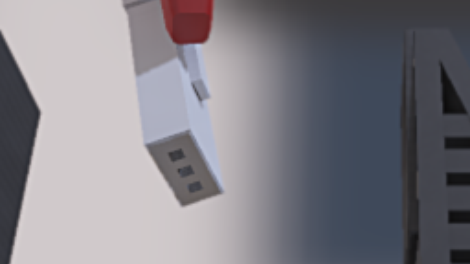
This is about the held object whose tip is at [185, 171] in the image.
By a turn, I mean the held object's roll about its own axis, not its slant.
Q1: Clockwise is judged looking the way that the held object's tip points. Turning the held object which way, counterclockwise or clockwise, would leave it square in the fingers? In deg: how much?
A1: Counterclockwise, 22.8°
